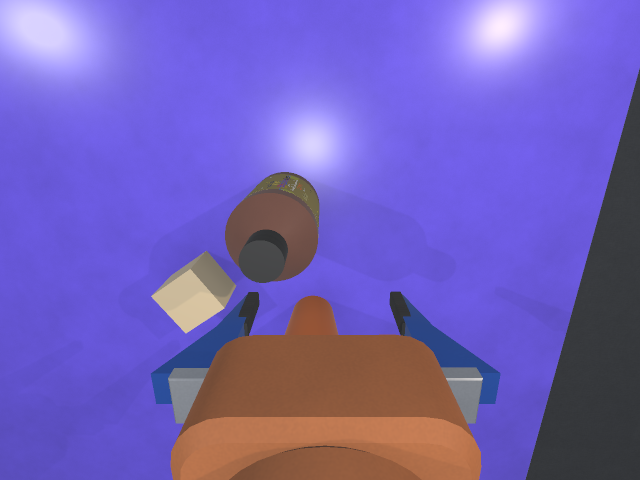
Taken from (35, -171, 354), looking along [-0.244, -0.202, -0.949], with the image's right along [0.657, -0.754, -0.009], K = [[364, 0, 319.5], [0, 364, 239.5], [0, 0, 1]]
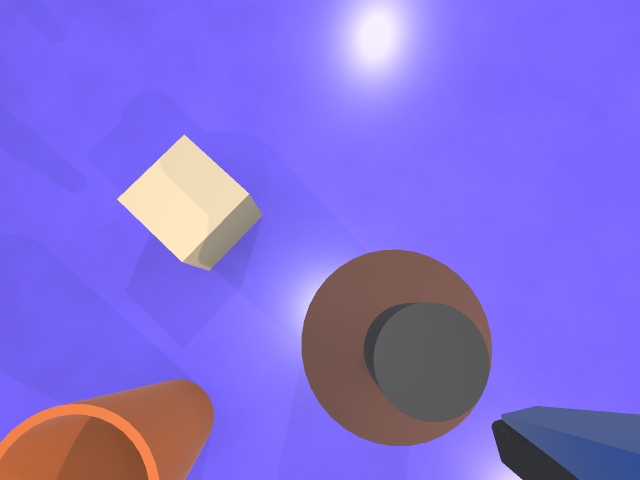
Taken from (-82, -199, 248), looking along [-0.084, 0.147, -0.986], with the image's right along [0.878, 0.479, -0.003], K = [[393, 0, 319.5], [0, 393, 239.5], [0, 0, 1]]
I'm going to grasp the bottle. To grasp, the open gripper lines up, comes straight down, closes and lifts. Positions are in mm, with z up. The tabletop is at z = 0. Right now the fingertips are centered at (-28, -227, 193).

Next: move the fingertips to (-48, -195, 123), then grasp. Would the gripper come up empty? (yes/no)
no

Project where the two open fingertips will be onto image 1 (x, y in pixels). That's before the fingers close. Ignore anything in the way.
(221, 240) and (316, 240)

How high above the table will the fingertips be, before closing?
123 mm

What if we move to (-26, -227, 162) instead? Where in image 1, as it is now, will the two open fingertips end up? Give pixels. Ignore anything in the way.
(270, 270) and (382, 269)

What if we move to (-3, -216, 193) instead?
(274, 249) and (410, 248)

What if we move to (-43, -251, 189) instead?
(280, 341) and (402, 340)

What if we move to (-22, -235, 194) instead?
(279, 300) and (410, 300)
